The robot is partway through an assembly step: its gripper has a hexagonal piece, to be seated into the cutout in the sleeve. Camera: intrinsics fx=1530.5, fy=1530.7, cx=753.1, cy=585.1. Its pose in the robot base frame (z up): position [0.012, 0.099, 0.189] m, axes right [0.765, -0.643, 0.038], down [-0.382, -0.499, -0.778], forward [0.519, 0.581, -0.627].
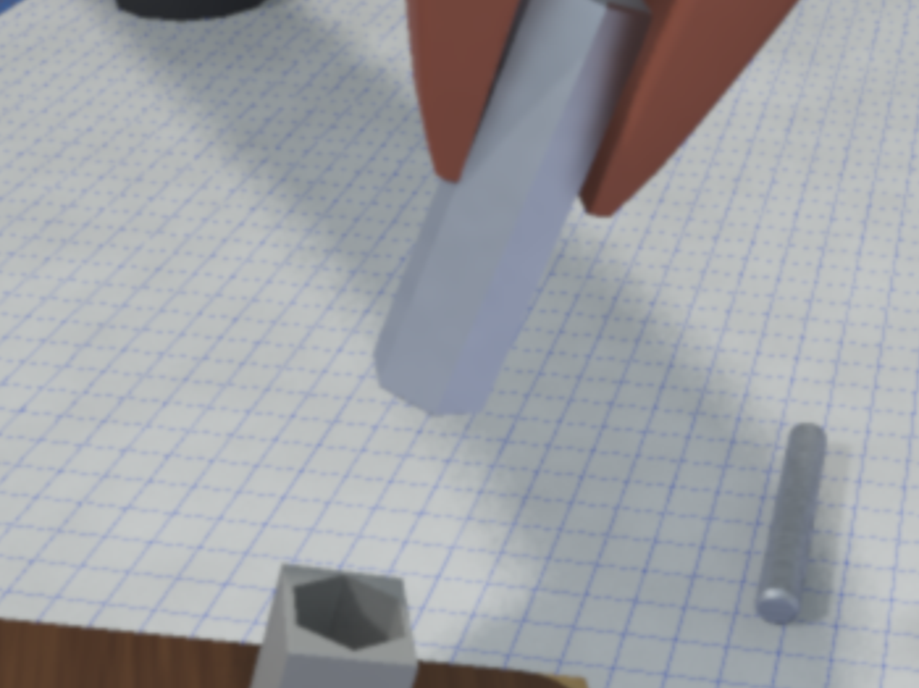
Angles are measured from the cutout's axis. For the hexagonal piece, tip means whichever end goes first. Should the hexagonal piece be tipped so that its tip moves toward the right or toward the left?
Its tip should move toward the right.

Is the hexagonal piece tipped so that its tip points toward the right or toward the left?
Its tip points toward the left.

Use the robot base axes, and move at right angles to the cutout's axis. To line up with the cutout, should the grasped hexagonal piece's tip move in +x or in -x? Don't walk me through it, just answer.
-x

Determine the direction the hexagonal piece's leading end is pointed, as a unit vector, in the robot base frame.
[-0.39, 0.17, -0.91]

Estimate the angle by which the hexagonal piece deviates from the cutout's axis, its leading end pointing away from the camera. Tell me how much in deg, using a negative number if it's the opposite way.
-1

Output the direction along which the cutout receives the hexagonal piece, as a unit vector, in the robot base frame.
[-0.30, 0.13, -0.94]

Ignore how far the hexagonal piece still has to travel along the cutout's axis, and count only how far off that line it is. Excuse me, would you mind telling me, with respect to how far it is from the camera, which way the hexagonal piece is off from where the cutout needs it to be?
Too far from the camera

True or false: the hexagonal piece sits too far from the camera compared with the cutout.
True

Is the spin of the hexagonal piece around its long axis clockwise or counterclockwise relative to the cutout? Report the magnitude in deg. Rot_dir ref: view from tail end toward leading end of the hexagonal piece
0°

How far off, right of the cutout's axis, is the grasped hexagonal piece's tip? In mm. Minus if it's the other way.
2

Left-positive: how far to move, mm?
2 mm

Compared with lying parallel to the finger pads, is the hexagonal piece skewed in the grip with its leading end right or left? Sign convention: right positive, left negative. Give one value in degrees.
-6
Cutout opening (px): (349, 611)
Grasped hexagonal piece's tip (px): (425, 386)
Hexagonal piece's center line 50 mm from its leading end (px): (566, 45)
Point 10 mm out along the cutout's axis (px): (364, 556)
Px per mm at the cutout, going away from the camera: 4.2
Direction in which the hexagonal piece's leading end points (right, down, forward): [-0.44, 0.77, 0.47]
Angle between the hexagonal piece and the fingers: 6°
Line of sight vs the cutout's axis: 53°
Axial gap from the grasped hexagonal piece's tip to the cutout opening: 35 mm
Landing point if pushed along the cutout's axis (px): (368, 588)
